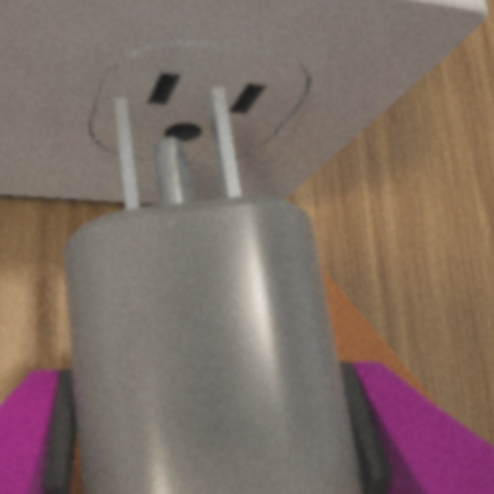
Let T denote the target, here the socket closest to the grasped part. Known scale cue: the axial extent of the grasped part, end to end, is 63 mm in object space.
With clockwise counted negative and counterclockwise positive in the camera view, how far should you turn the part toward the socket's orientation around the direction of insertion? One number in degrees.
-16°

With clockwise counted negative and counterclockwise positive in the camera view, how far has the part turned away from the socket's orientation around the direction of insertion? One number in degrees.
+16°

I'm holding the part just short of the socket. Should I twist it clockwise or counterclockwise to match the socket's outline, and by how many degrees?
Clockwise, 16 degrees.

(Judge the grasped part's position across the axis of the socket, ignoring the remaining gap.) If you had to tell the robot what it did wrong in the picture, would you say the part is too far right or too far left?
I'd say it's too far left.

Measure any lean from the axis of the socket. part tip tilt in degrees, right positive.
-4

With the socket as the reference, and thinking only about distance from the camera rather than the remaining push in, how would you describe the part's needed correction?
Further from the camera
